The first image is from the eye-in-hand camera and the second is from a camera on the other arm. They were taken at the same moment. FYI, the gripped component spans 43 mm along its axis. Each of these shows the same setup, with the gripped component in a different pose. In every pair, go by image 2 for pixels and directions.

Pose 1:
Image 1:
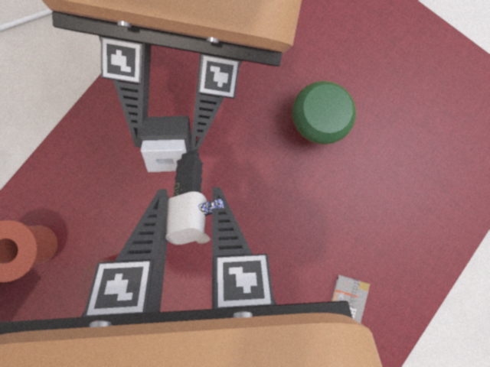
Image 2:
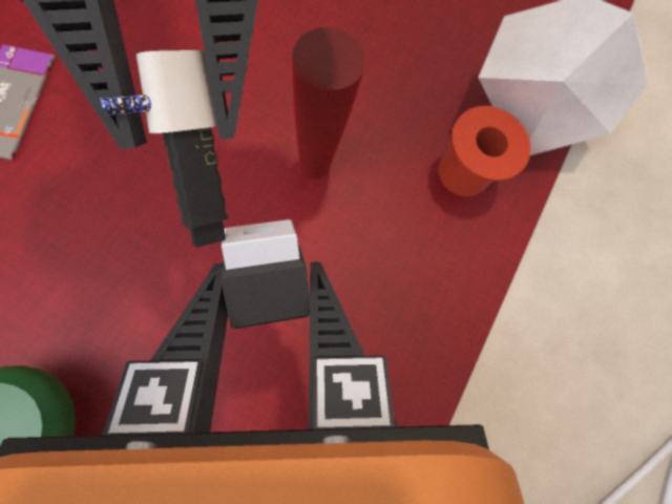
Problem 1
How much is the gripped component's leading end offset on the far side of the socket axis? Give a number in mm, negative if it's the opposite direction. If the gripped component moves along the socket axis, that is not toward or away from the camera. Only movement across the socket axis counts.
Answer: -4

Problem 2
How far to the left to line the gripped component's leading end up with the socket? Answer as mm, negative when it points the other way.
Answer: -13

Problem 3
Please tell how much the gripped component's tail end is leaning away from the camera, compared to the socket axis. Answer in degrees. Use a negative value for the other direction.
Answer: 0

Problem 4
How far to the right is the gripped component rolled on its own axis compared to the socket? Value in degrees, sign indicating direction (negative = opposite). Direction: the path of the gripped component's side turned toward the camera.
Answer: 22

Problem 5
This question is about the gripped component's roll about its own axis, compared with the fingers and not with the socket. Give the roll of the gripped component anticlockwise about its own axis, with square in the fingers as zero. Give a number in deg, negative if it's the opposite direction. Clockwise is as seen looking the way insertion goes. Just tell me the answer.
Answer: 22

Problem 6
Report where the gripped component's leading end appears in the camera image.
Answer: (209, 242)

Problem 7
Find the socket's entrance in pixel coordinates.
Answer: (258, 230)

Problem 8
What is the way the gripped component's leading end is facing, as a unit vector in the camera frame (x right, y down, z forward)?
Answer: [0.08, 0.93, 0.37]

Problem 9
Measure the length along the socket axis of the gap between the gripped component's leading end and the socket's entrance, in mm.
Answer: 0 mm

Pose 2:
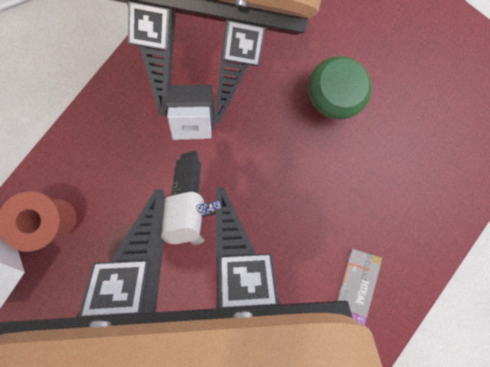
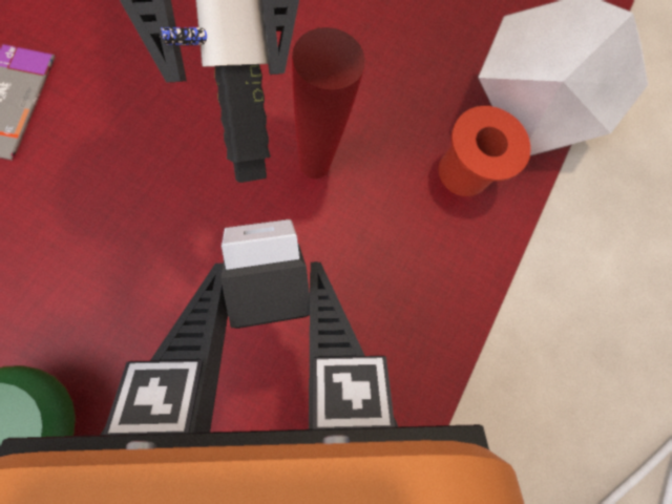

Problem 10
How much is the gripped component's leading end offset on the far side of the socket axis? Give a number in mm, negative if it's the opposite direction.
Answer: 4

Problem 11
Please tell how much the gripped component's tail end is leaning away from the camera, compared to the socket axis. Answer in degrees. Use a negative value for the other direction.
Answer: -3

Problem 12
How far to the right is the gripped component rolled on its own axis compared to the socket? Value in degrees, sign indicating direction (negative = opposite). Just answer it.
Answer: 18

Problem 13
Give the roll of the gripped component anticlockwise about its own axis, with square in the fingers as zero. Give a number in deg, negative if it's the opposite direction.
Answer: 18

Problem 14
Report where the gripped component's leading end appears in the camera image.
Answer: (251, 179)

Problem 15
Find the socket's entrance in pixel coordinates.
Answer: (258, 230)

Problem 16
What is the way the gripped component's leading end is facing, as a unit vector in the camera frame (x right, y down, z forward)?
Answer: [0.04, 0.91, 0.41]

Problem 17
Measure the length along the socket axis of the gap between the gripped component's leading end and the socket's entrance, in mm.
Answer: 13 mm

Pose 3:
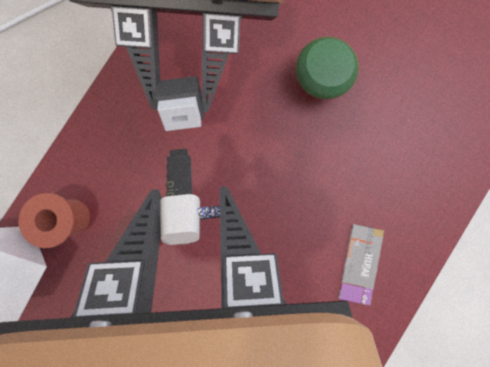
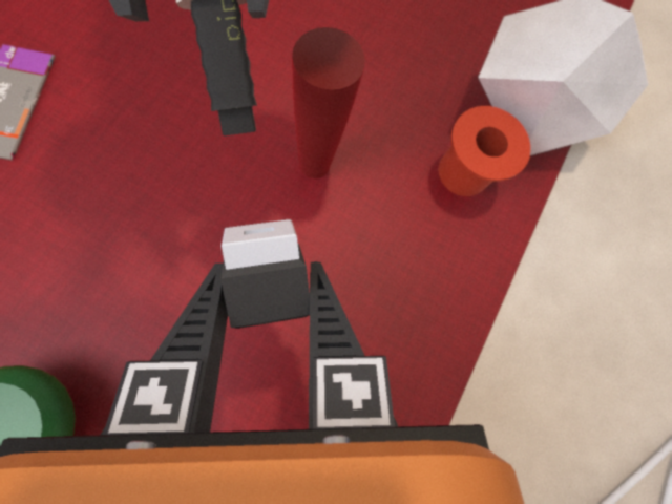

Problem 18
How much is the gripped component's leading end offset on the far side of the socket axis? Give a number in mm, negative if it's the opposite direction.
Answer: -2

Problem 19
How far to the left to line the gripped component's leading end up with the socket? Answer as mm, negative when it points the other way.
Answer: -1

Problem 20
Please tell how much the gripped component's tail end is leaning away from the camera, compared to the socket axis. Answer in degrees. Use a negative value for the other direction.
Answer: 2

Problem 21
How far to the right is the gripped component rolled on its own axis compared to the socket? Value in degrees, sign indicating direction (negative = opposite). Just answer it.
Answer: -5

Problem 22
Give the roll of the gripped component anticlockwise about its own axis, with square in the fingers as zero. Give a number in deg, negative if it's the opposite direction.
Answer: 0

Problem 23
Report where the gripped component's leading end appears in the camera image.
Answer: (239, 133)

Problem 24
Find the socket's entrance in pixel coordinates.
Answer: (258, 230)

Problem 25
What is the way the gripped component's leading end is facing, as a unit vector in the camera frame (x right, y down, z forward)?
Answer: [0.12, 0.93, 0.34]

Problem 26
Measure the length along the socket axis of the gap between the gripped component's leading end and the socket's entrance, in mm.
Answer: 25 mm

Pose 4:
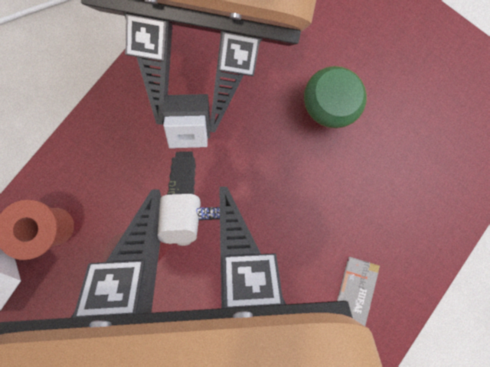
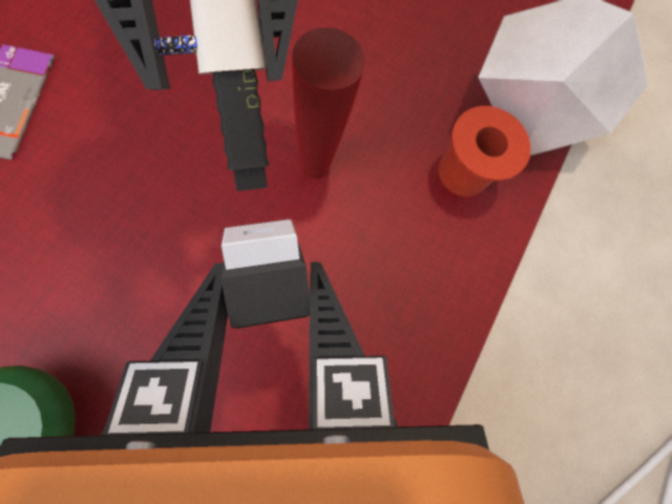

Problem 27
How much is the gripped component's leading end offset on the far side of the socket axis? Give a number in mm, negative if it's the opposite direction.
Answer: 0

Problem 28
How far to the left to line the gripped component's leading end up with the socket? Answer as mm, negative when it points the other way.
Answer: 0

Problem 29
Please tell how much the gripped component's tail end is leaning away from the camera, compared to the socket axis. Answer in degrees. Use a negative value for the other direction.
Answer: 0

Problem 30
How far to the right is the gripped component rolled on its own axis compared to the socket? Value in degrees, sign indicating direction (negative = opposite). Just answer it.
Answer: 0

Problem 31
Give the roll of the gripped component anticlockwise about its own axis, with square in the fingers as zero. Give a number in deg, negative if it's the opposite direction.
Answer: 0

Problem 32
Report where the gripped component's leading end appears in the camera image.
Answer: (252, 188)

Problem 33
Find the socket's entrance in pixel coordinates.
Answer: (258, 230)

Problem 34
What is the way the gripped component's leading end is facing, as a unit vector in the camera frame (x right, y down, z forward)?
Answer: [0.08, 0.93, 0.37]

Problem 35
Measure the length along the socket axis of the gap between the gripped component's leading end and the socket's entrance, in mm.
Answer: 11 mm
